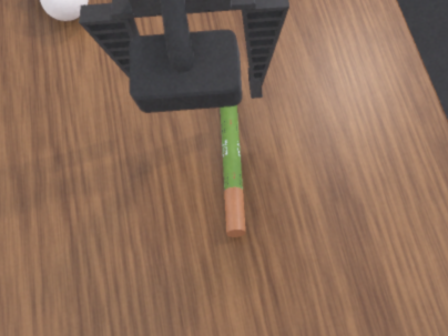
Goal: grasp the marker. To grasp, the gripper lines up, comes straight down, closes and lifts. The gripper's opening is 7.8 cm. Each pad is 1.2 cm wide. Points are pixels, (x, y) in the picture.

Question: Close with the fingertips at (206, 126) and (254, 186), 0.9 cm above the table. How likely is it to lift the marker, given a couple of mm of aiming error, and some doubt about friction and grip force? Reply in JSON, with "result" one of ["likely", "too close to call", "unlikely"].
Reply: {"result": "too close to call"}
